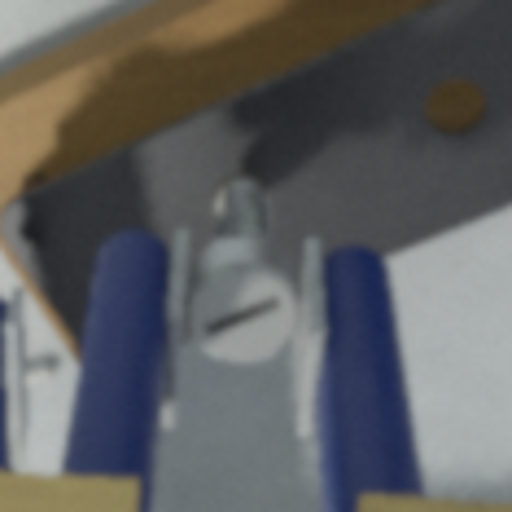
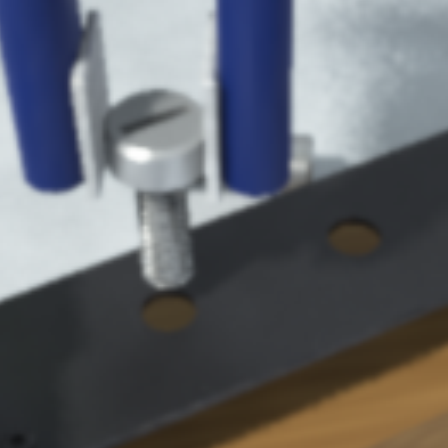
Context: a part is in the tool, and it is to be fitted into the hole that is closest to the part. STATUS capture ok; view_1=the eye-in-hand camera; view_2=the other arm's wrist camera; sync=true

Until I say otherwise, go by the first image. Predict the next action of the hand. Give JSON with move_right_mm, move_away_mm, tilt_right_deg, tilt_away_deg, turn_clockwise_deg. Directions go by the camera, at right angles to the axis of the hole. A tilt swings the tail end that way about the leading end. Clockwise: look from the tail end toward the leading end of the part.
{"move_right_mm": -0.1, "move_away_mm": 3.2, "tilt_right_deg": 0, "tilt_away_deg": 0, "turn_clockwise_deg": 0}
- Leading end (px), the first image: (244, 201)
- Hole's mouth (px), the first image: (243, 201)
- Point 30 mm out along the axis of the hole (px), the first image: (241, 310)
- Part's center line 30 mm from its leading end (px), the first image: (242, 313)
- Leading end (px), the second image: (168, 270)
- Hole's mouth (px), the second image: (169, 310)
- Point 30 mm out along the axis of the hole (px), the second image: (156, 168)
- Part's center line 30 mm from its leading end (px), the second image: (155, 122)
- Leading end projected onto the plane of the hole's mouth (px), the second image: (170, 295)
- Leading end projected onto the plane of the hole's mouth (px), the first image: (244, 182)

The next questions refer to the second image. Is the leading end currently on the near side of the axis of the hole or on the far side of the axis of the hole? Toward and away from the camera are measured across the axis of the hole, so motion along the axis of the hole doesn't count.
Far side

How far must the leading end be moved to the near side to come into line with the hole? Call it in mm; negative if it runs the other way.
3.2
